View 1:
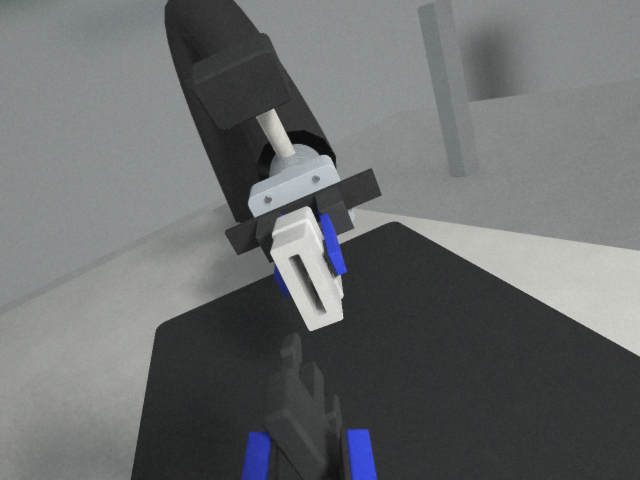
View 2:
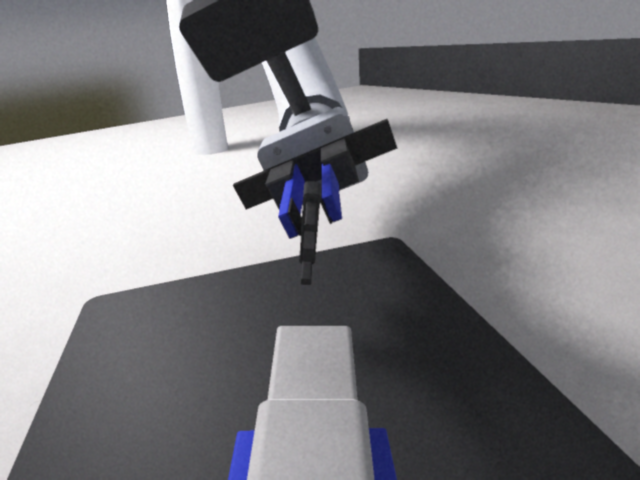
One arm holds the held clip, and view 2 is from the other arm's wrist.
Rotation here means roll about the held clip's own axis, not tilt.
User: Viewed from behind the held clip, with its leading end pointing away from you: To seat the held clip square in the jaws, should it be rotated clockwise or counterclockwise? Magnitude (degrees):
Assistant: Clockwise, 27.5°
